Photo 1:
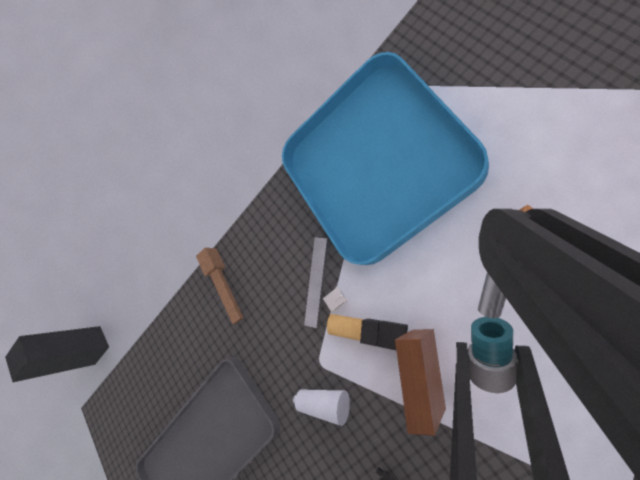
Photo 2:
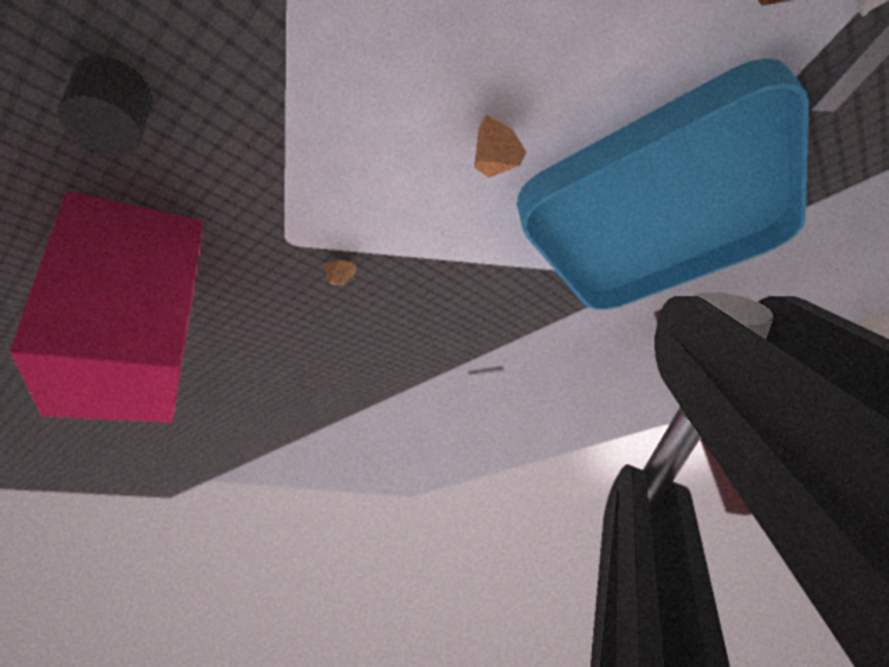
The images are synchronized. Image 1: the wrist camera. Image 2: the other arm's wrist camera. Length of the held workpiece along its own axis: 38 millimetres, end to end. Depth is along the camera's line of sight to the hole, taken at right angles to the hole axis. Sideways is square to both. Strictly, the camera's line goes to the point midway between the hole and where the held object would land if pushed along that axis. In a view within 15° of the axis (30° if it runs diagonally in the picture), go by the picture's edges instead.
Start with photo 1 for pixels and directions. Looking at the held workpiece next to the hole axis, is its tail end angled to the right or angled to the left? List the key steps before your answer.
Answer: Tip at x=489, y=311
10 mm back along its center line: x=495, y=288
If it were straight, that would be at x=489, y=288
The difference has a component of 6.5 px to the right
At about 3.19 px/mm, that's 6.5 / 3.19 = 2.0 mm
Its tail end leans asin(2.0 / 10) = 12° that way, so its tip points to the left
Answer: right

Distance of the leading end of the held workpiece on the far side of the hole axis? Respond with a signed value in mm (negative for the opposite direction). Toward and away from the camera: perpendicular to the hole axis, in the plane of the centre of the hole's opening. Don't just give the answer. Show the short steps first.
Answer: Photo 1: tip at x=489, y=311, hole at x=491, y=329
Photo 2: tip at x=694, y=415, hole at x=702, y=395
Let g be the gap along the axis, d the offset away from photo 1's camera, and s the offset to the right in photo 1
s ≈ -0.8 mm
In photo 1 it looks 6.2 mm out along the axis: 0.75 g + 0.66 d = 6.2
In photo 2 it looks 5.2 mm out along the axis: 0.86 g - 0.4 d + 0.32 s = 5.2
Solving: g = 7.0 mm, d = 1.4 mm
Answer: +1.4
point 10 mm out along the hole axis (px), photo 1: x=491, y=307
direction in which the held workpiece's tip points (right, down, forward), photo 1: [0.00, 0.89, 0.45]
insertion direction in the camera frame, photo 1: [0.21, 0.88, 0.43]
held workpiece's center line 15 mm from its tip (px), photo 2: x=668, y=457
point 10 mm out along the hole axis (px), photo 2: x=692, y=428
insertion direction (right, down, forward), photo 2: [0.00, -0.88, -0.47]
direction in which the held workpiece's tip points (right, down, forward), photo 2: [0.21, -0.84, -0.50]
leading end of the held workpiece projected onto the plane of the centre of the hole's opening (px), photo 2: x=701, y=392
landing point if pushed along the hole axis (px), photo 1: x=489, y=326

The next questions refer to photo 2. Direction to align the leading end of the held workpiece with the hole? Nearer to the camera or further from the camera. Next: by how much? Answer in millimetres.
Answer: nearer, 1.6 mm

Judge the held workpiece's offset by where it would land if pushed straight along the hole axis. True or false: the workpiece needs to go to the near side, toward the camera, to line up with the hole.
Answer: True

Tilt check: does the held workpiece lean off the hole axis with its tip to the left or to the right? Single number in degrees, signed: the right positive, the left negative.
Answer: +12

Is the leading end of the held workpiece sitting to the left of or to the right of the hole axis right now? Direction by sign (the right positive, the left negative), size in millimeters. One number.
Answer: -0.3
